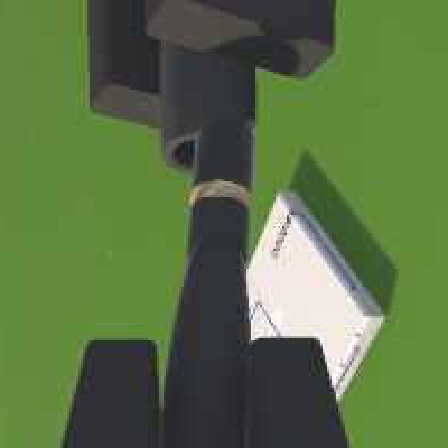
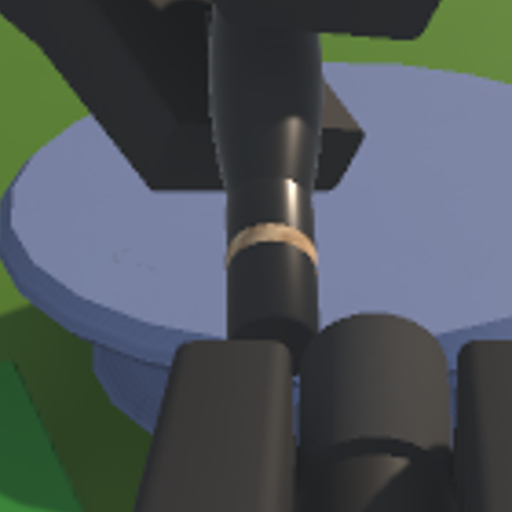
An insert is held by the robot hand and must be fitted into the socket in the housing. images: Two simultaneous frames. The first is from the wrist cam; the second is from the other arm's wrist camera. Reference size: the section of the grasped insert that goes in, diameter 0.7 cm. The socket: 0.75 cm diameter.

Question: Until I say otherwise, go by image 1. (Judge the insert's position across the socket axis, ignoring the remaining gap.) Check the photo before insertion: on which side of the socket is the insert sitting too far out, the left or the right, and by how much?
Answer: The right, 3 mm
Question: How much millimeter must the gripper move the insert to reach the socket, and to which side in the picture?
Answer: 3 mm to the left
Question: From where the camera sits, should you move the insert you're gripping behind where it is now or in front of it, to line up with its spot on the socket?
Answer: Behind
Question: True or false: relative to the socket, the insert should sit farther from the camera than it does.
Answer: True
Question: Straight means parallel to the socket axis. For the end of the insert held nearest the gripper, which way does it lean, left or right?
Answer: left
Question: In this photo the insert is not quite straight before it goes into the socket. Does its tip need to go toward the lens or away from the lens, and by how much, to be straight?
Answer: Toward the lens, 6°
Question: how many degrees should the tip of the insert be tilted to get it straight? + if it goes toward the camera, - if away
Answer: +6°
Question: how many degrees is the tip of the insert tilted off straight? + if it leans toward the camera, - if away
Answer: -6°
